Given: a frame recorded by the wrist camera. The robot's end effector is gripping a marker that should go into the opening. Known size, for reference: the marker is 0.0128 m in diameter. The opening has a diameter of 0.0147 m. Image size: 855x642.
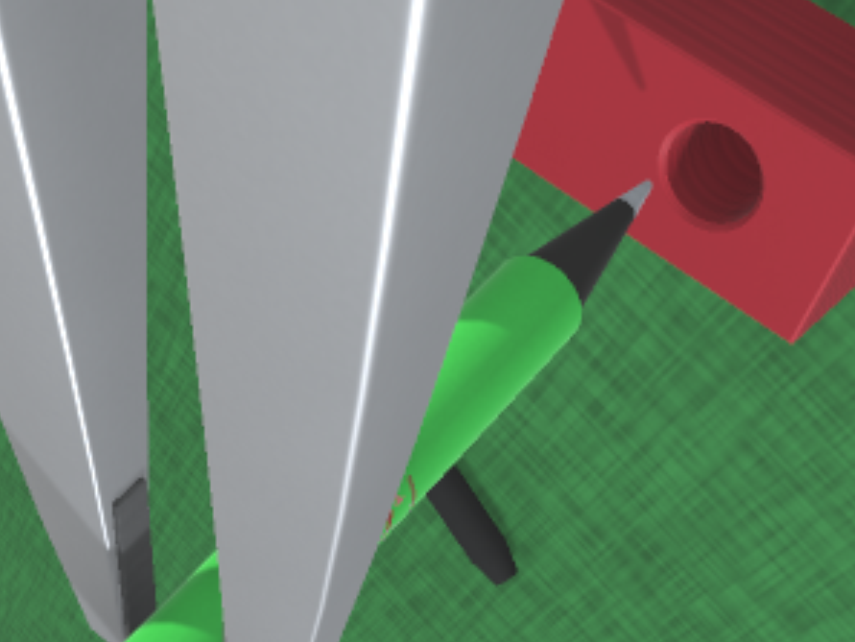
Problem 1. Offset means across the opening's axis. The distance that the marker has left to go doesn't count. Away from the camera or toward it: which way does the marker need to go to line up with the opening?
toward

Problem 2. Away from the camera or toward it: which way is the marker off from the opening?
away

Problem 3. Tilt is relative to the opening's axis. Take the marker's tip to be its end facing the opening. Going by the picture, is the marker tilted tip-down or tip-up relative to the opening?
tip-up

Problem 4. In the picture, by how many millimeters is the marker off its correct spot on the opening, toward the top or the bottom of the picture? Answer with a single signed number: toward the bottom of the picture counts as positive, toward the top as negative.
-4.2 mm

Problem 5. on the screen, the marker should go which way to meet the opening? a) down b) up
a

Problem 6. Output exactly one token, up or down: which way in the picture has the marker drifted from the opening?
up
